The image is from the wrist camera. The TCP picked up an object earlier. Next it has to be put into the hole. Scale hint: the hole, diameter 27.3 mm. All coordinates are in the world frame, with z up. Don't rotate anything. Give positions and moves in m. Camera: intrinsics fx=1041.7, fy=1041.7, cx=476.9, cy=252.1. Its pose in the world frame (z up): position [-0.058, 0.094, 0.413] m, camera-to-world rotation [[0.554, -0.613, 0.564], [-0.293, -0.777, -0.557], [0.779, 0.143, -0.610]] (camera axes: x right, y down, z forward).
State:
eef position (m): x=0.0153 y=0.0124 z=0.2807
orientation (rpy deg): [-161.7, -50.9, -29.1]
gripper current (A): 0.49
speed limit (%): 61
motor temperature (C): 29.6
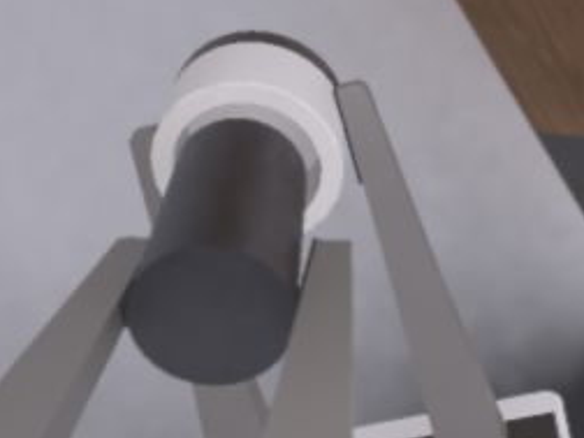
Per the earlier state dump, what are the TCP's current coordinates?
x=0.0153 y=0.0124 z=0.2807
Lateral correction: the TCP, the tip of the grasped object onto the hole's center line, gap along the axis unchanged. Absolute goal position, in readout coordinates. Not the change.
x=0.0145 y=0.0095 z=0.2798
